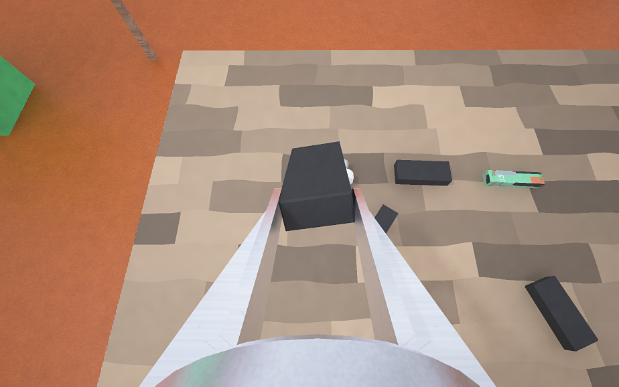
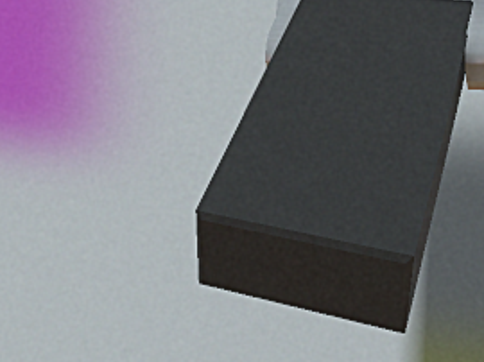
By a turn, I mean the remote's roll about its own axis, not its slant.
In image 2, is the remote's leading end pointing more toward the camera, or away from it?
Toward
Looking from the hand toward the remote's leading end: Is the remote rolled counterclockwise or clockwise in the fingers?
Counterclockwise
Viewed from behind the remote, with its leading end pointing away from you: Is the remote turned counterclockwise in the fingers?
Yes
